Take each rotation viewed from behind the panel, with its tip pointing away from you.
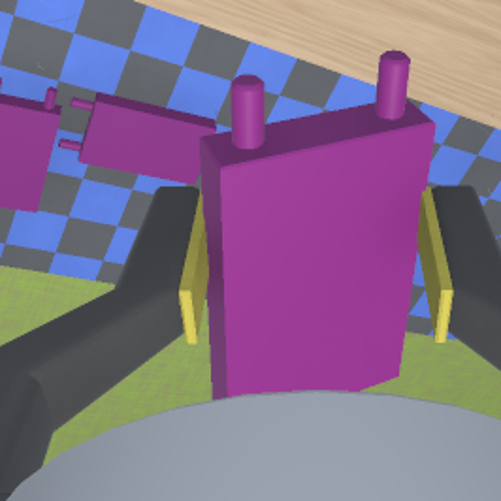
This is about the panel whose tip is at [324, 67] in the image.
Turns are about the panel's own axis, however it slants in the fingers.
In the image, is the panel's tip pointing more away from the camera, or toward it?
toward
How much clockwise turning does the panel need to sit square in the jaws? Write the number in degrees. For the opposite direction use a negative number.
-25.2
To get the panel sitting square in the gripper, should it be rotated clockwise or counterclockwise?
counterclockwise
